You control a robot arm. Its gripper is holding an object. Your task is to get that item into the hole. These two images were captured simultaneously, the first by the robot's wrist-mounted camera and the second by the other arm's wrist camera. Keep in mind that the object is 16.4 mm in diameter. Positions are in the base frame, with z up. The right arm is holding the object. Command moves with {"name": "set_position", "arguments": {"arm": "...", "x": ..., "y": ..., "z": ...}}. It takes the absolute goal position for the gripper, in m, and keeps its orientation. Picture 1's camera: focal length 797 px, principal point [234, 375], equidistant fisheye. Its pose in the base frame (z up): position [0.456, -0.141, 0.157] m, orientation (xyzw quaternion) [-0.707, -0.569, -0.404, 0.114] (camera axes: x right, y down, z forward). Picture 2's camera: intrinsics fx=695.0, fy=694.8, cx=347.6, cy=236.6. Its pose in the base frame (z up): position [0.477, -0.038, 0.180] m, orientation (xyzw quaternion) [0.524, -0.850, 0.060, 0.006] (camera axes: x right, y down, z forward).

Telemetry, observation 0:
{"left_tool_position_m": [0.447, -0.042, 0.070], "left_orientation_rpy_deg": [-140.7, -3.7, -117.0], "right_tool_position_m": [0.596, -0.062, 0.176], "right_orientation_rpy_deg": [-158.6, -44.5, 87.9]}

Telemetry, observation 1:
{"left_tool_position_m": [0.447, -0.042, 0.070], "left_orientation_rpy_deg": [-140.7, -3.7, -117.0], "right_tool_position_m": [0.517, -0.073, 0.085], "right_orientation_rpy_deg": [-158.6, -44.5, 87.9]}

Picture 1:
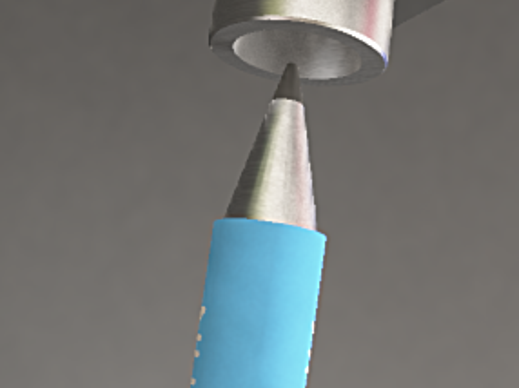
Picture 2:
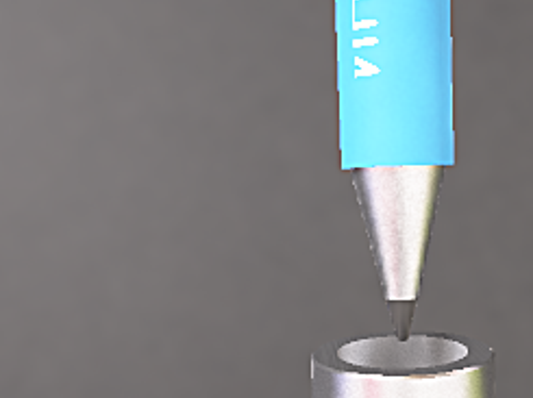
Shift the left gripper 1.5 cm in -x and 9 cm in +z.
{"name": "set_position", "arguments": {"arm": "left", "x": 0.432, "y": -0.042, "z": 0.160}}
